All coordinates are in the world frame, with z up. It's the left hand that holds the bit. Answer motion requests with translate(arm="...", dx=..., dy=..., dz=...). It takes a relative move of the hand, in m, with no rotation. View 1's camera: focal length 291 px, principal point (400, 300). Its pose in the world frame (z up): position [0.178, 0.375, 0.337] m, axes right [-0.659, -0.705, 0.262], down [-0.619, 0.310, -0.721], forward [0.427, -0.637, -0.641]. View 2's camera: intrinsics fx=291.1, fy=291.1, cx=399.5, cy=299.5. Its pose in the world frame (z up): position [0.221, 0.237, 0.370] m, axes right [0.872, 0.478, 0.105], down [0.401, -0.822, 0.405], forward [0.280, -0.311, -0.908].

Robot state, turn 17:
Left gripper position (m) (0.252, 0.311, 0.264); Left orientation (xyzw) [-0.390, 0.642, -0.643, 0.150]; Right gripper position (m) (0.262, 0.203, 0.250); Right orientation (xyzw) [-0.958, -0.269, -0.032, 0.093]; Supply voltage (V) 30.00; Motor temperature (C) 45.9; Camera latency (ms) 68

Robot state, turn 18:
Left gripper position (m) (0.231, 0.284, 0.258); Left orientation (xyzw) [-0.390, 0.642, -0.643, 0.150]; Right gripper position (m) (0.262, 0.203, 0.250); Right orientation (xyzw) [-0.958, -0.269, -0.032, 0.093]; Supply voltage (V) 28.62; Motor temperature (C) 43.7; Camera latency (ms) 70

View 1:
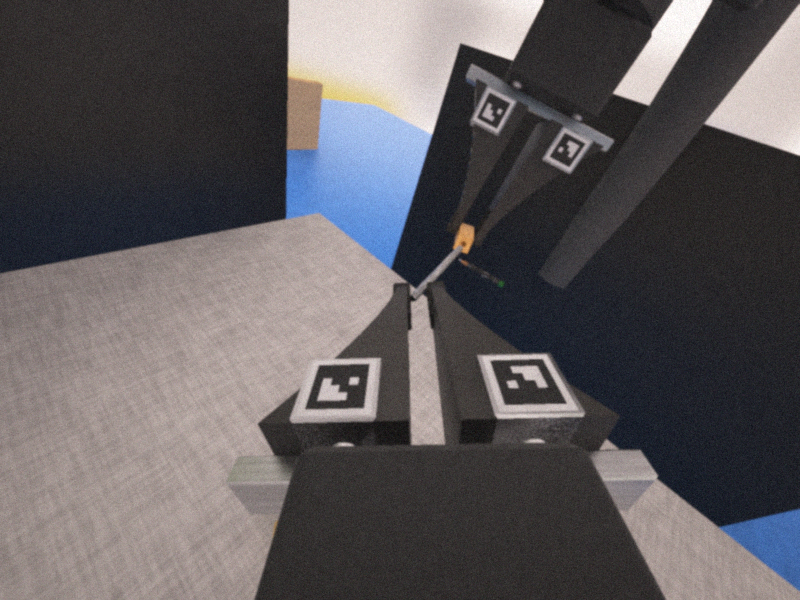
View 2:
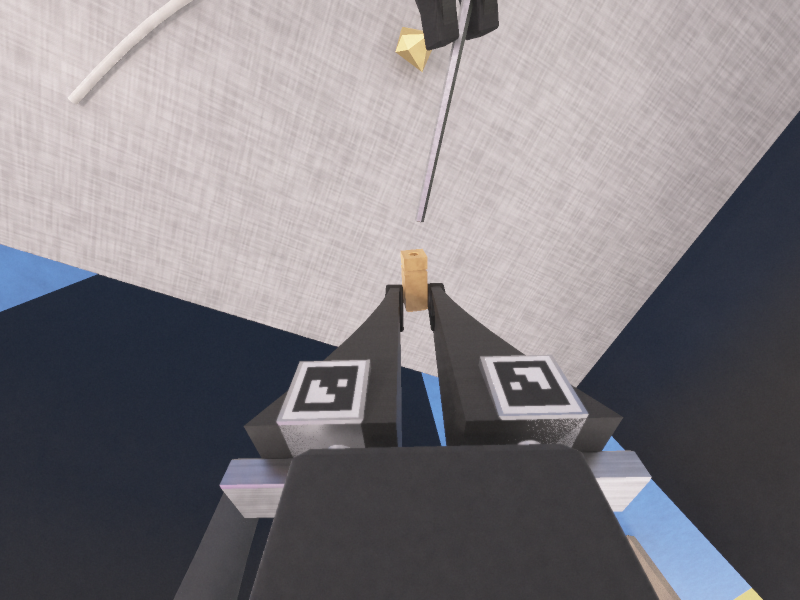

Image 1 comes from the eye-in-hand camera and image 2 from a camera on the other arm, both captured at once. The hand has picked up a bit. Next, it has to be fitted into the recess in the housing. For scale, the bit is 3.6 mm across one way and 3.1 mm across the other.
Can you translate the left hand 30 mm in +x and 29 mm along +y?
translate(arm="left", dx=0.030, dy=0.029, dz=0.000)
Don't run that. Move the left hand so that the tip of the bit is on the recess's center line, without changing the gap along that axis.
translate(arm="left", dx=-0.002, dy=-0.001, dz=-0.002)
